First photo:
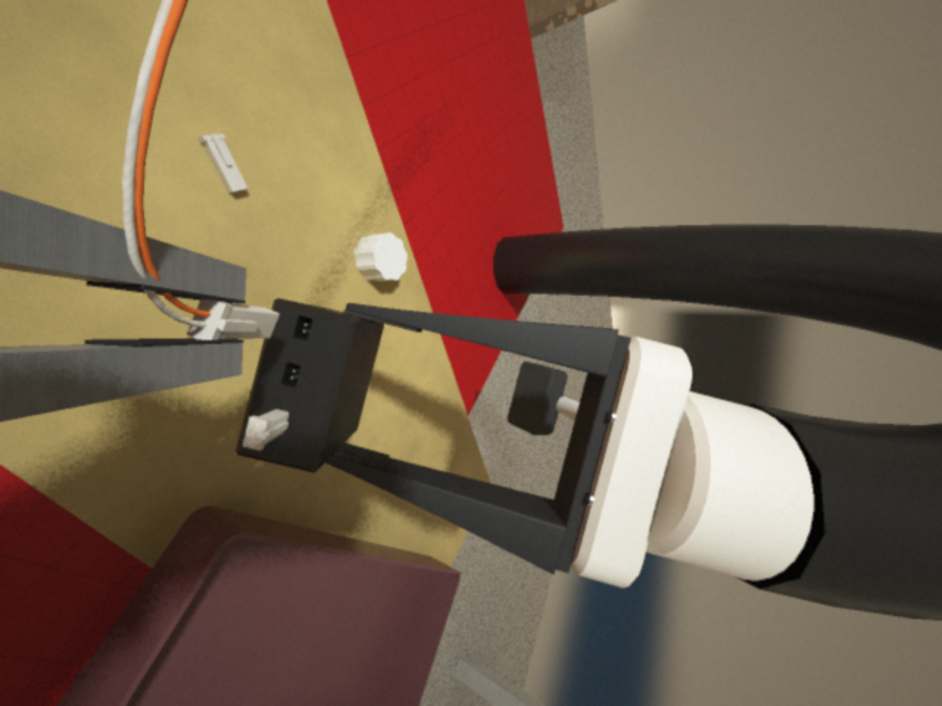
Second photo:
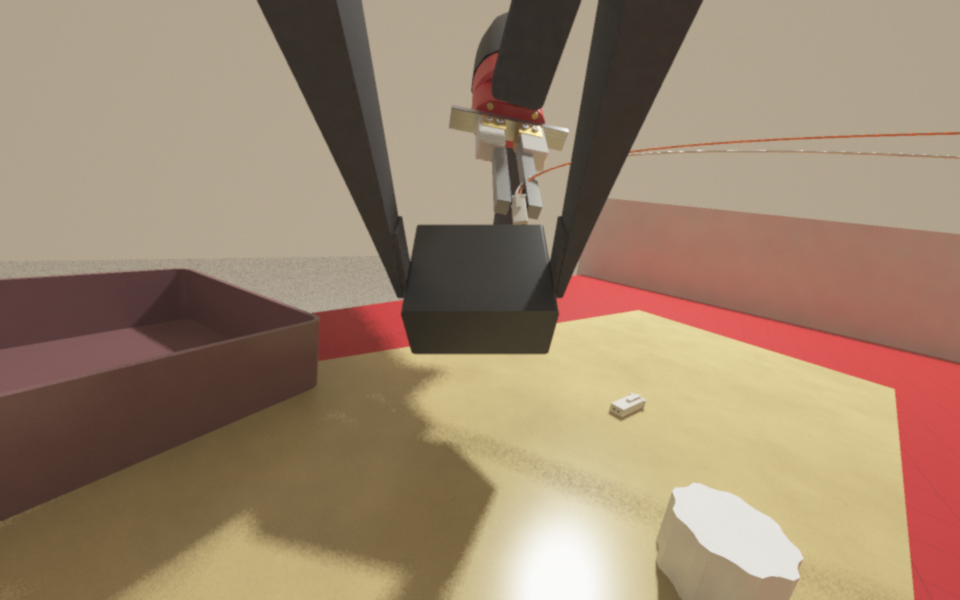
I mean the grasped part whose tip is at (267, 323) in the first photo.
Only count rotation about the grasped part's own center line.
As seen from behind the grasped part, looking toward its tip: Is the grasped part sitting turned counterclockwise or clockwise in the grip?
clockwise
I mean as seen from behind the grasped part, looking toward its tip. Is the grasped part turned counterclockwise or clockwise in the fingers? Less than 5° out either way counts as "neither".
clockwise
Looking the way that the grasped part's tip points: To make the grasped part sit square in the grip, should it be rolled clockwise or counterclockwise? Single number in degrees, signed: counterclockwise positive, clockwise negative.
19.0
